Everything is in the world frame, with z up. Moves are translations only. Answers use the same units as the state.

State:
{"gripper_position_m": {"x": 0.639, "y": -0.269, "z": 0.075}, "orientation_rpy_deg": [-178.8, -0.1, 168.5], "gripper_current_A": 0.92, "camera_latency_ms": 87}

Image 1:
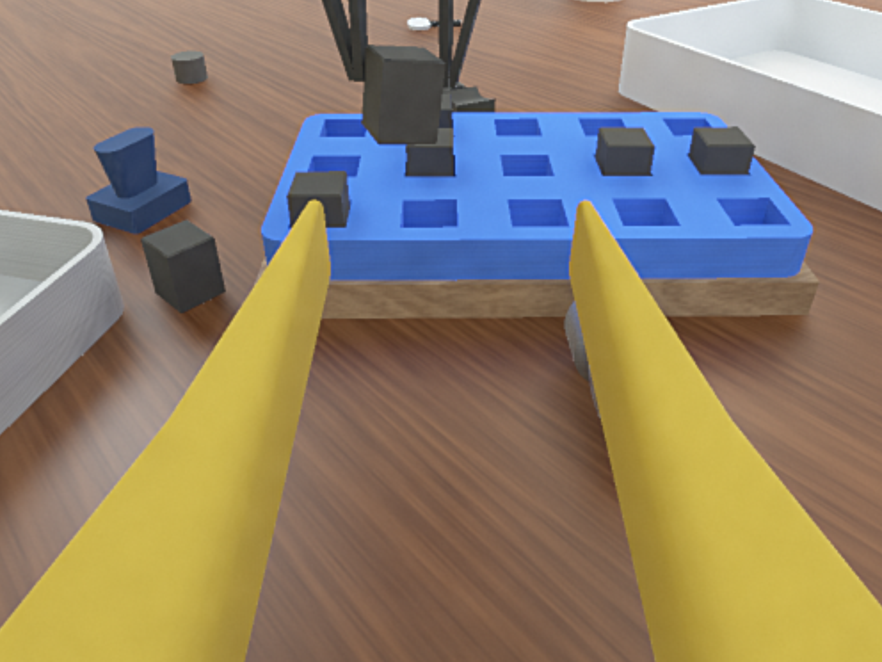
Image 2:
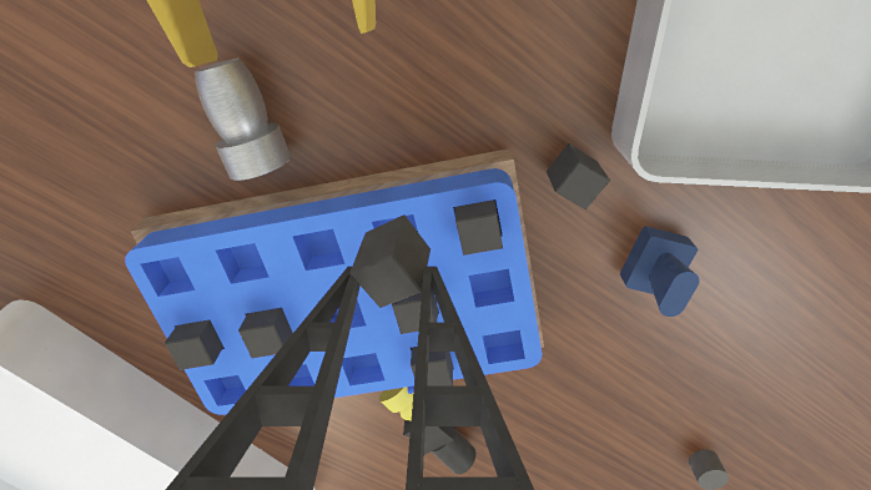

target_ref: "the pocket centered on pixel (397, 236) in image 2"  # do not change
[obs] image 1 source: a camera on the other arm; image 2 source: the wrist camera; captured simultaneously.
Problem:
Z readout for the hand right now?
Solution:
0.075 m
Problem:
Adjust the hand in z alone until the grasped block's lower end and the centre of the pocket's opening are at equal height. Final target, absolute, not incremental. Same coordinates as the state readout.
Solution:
{"x": 0.639, "y": -0.269, "z": 0.041}
